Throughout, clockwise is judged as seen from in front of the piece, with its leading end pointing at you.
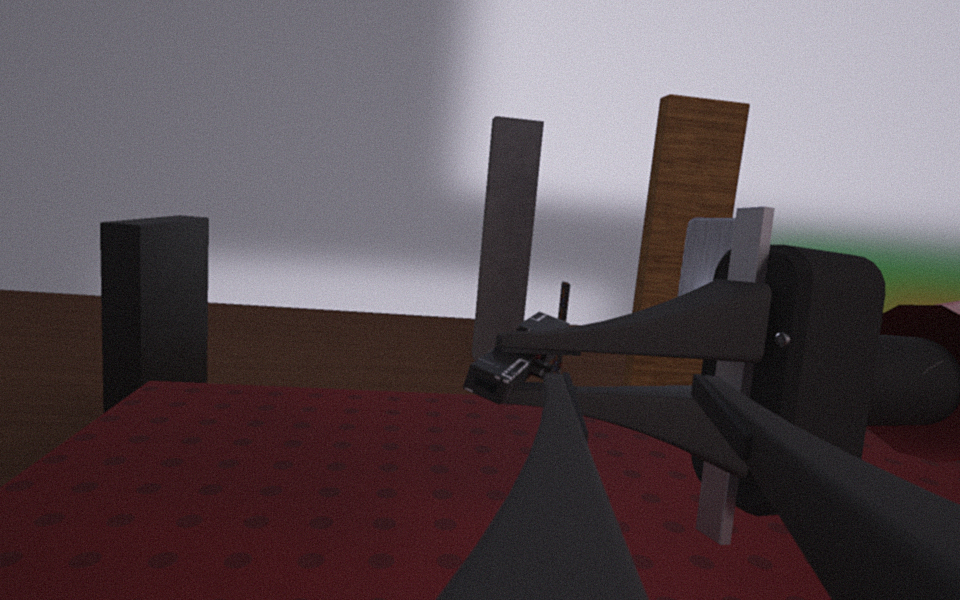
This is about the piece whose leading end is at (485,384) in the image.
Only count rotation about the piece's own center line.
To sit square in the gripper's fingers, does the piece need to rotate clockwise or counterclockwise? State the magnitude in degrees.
counterclockwise, 14°
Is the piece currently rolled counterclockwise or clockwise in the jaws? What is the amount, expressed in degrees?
clockwise, 14°
